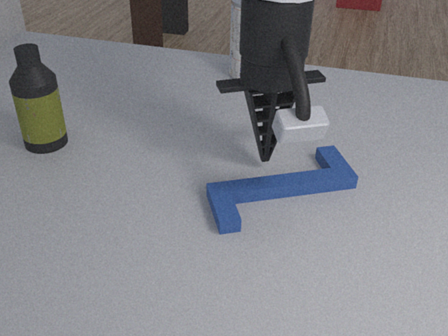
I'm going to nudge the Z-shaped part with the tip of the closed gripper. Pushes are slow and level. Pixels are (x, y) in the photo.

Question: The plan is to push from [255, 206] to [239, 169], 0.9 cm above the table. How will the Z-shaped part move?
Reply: It slides, and turns clockwise by about 30° (seen from above).
